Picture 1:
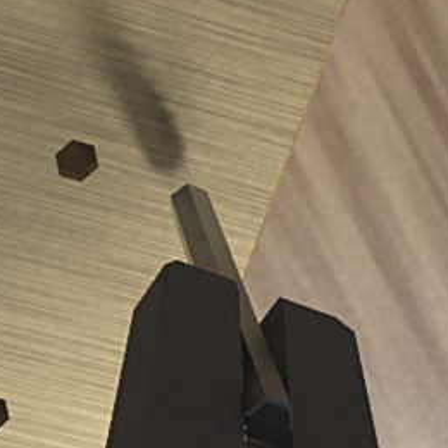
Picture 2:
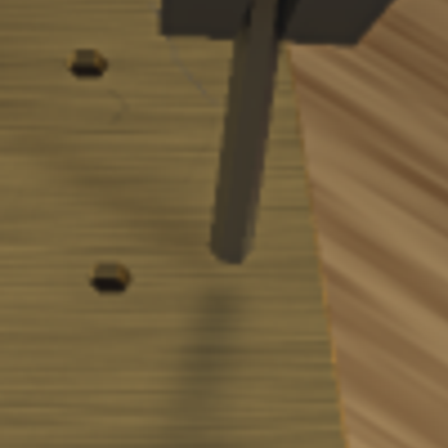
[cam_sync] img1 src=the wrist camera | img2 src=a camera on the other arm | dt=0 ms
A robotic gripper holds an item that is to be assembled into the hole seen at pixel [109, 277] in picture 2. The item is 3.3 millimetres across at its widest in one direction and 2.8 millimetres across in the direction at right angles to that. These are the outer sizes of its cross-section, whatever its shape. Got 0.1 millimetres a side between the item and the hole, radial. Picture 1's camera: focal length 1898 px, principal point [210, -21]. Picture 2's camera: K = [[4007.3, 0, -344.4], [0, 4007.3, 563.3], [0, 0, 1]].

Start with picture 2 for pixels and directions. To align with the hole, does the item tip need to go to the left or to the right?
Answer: Left

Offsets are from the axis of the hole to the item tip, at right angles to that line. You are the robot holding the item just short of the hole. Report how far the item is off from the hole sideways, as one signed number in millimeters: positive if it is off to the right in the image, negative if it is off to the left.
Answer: +8.6 mm

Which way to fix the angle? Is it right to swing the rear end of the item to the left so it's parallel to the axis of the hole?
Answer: No

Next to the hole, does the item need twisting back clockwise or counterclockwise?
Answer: counterclockwise

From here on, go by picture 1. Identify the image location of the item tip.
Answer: [189, 202]

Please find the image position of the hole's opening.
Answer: [76, 160]

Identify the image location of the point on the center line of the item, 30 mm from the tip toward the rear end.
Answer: [252, 376]

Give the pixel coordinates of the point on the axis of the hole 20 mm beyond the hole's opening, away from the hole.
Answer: [107, 262]

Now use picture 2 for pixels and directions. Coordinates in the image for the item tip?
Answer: [230, 250]

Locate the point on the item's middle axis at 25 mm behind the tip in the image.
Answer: [260, 15]

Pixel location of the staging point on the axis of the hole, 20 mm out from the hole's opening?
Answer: [135, 93]

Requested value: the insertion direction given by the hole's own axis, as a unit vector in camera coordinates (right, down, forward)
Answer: [0.00, 0.60, 0.80]

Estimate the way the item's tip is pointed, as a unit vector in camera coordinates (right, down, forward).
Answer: [0.03, 0.59, 0.80]

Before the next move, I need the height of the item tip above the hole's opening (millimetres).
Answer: 2.8 mm

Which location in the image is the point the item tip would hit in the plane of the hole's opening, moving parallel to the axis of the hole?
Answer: [226, 275]

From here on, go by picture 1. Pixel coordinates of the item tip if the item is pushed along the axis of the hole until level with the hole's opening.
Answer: [183, 189]

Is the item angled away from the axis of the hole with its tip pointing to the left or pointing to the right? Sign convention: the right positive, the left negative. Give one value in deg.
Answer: 2
